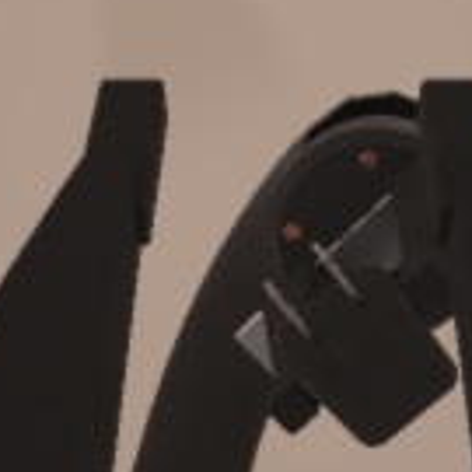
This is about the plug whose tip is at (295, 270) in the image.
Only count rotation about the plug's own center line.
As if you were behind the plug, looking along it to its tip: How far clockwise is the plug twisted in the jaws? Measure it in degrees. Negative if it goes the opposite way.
8
